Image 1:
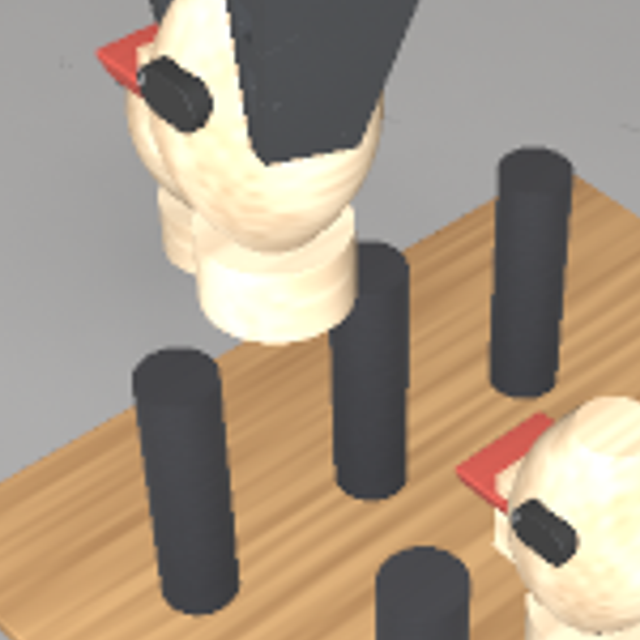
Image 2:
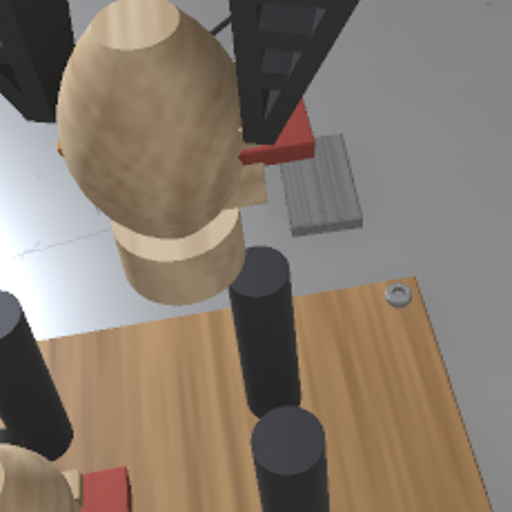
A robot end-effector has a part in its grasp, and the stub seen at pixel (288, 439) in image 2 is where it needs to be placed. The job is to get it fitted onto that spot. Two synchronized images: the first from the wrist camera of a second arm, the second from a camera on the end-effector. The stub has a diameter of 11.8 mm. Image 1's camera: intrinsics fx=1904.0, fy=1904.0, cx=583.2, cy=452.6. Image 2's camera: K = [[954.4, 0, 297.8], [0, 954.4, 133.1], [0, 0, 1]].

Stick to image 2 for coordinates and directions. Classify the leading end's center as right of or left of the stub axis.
Left
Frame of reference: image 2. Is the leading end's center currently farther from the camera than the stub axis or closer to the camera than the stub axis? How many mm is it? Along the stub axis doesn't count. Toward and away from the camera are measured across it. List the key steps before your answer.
Image 2: leading end at (184, 256), stub at (288, 439)
Image 1: leading end at (277, 291), stub at (367, 266)
Let g be the gap along the axis, d the offset away from image 2's camera, and s the offset to the right in image 2
s ≈ -11.3 mm
In image 2 it looks 30.2 mm out along the axis: 0.48 g + 0.87 d + 0.07 s = 30.2
In image 1 it looks -3.1 mm out along the axis: 0.76 g - 0.44 d + 0.48 s = -3.1
Solving: g = 17.9 mm, d = 25.7 mm
=> 25.7 mm farther
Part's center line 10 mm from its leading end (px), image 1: (274, 230)
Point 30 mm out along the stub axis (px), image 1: (365, 94)
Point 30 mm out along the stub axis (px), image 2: (275, 328)
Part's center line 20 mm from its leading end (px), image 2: (166, 171)
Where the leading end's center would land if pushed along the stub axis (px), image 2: (198, 321)
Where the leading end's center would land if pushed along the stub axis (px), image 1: (284, 391)
